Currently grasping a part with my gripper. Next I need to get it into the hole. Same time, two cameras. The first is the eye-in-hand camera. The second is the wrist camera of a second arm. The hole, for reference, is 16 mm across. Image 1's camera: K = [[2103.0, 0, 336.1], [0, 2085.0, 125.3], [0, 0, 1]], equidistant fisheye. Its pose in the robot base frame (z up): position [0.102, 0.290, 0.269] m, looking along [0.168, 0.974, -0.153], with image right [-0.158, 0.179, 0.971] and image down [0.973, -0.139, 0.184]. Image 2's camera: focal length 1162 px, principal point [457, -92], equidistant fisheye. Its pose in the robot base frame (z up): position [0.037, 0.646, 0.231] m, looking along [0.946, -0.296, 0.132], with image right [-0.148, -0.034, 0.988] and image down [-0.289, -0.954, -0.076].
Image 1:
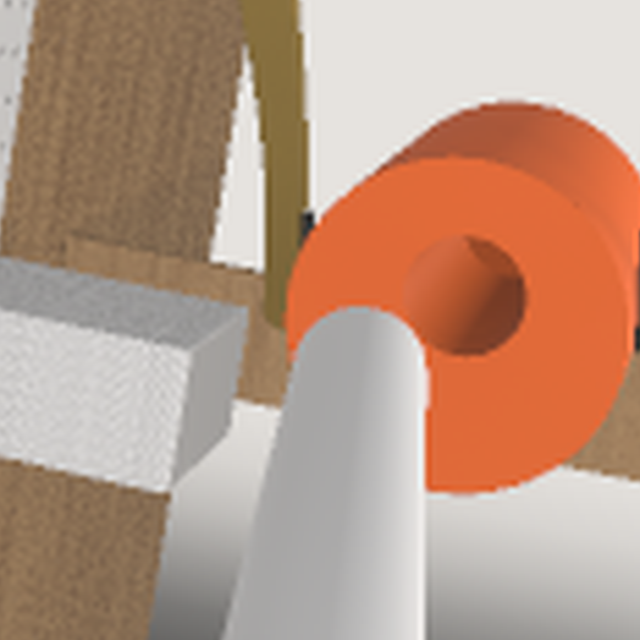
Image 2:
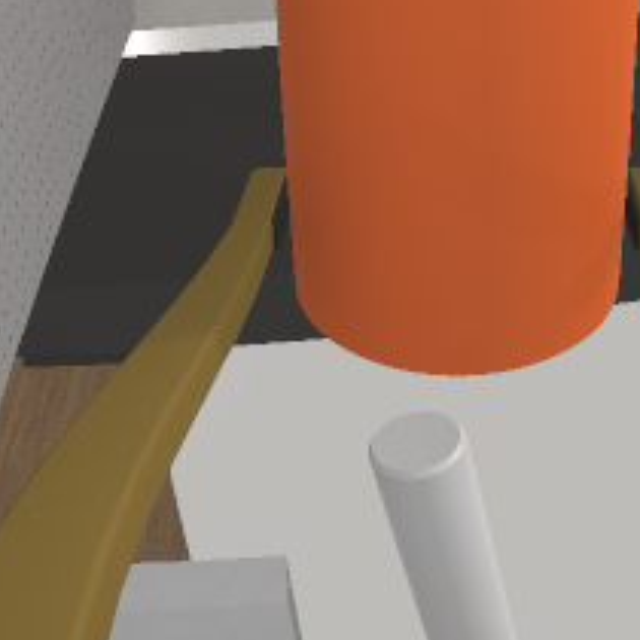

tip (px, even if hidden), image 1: [360, 368]
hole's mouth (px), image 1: [464, 296]
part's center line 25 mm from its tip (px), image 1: [352, 429]
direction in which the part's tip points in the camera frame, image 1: [0.04, -0.14, 0.99]
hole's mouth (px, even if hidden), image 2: [465, 292]
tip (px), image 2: [415, 440]
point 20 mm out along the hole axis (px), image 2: [464, 400]
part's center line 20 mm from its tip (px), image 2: [439, 525]
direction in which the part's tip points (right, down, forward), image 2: [-0.17, -0.94, -0.29]
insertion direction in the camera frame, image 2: [0.00, -0.96, -0.29]
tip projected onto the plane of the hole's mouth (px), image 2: [411, 282]
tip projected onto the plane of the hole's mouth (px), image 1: [407, 311]

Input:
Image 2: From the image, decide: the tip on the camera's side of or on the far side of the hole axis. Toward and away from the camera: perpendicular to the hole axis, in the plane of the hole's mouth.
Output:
far side

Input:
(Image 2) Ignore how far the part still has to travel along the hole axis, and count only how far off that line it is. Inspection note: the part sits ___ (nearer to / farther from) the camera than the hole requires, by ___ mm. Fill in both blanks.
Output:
Farther from, 2.5 mm

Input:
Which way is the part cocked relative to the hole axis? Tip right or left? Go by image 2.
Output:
left

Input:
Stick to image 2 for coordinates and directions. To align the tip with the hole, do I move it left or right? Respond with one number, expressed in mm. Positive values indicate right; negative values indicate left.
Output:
7.3

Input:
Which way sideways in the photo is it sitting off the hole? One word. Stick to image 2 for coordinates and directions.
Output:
left
